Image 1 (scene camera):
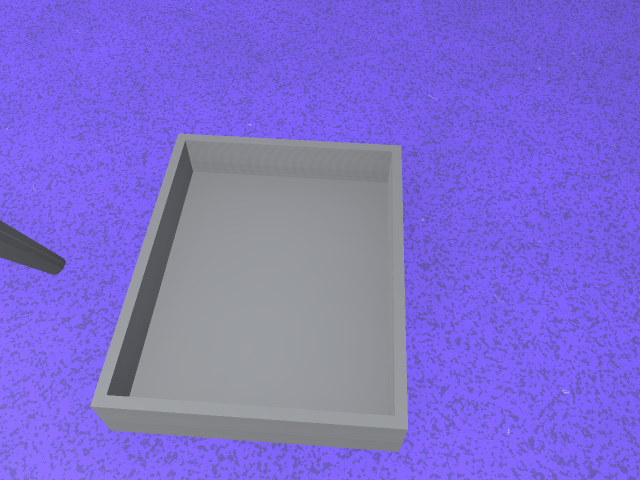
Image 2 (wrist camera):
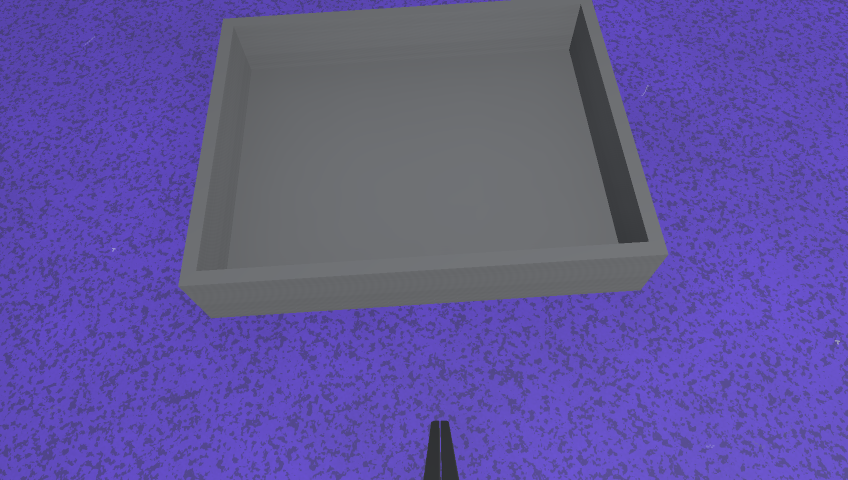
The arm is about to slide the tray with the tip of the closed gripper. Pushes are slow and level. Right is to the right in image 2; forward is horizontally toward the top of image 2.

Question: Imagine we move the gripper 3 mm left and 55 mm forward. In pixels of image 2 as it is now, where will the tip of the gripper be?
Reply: (427, 238)

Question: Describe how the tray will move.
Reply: It slides along with almost no turn.

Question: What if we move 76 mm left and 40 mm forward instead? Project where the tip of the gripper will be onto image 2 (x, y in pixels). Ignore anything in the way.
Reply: (172, 287)
